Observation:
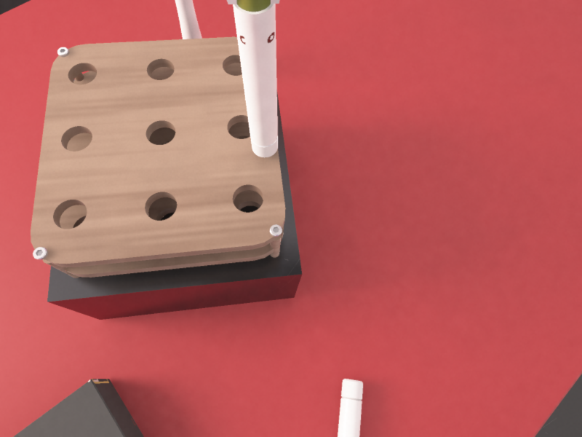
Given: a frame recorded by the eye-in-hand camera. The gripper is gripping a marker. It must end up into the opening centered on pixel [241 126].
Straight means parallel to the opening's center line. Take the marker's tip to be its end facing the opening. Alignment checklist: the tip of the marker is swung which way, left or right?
right

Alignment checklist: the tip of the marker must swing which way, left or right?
left

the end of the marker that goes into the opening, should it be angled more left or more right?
left

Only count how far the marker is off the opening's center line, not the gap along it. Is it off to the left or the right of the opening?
right

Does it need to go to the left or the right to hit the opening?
left

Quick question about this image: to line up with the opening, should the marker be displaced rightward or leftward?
It should be displaced leftward.

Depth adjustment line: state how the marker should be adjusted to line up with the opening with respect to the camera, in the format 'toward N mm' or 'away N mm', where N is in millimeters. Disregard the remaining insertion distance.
away 13.4 mm

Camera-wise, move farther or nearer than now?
Farther
